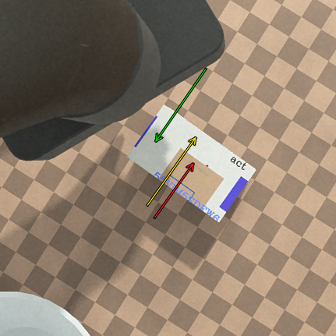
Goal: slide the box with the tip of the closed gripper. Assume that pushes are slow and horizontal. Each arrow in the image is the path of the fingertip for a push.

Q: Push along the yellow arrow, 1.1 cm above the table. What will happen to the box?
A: It slides, and turns clockwise by about 45° (seen from above).
